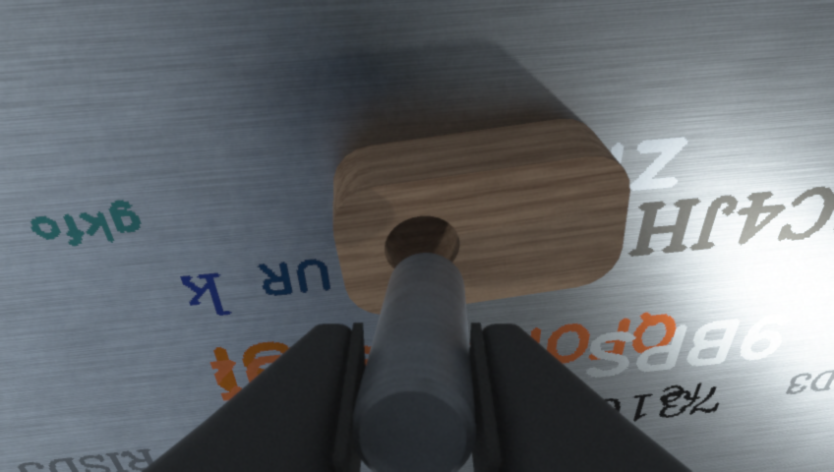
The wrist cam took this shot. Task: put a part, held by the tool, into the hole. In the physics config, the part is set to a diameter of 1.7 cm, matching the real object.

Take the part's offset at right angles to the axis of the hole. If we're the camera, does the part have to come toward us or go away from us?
toward us

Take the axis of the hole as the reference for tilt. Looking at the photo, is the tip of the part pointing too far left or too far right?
It's pointing too far right.

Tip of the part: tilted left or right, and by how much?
Right by 6°

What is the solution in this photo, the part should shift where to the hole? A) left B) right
B

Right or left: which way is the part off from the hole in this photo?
It's off to the left.

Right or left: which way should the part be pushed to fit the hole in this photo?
It should be pushed to the right.

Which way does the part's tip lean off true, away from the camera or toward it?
Away

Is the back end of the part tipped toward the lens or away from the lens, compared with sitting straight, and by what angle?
Toward the lens, 21°
